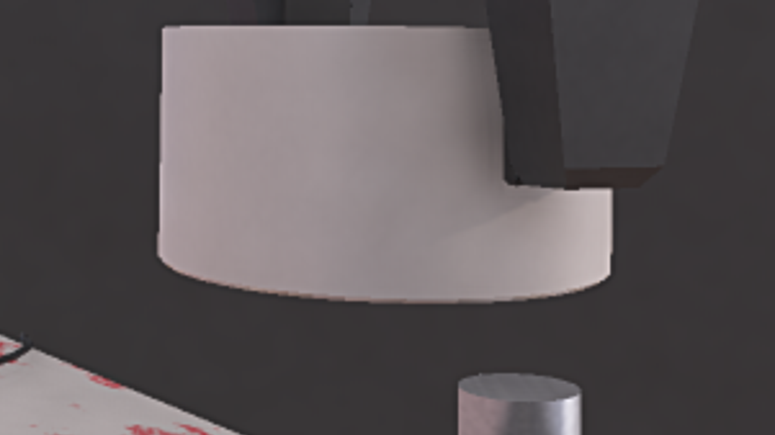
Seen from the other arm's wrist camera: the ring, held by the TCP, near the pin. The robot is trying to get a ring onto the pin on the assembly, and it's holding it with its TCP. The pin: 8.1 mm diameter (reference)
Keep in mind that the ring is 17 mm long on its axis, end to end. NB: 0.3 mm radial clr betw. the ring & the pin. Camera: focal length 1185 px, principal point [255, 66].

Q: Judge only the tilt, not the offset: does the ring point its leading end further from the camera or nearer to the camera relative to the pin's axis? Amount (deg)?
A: 2° further
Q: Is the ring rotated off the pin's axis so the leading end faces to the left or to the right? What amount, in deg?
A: 1° left
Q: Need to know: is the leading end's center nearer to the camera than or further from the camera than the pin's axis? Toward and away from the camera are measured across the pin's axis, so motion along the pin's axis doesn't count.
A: Further
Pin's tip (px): [518, 387]
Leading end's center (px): [380, 258]
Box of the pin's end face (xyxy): [457, 373, 580, 402]
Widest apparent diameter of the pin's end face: 123 px
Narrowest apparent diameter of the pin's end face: 28 px
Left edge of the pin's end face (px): [457, 384]
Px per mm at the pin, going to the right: 15.2
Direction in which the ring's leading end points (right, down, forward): [-0.02, 1.00, 0.00]
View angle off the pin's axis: 77°
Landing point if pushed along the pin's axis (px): [380, 359]
